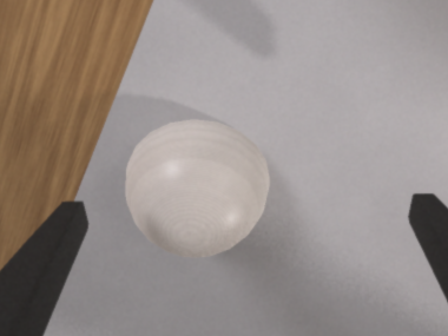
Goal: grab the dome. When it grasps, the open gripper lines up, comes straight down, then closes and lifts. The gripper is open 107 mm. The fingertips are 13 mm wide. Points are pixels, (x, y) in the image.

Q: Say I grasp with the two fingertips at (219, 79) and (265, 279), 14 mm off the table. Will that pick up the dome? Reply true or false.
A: false
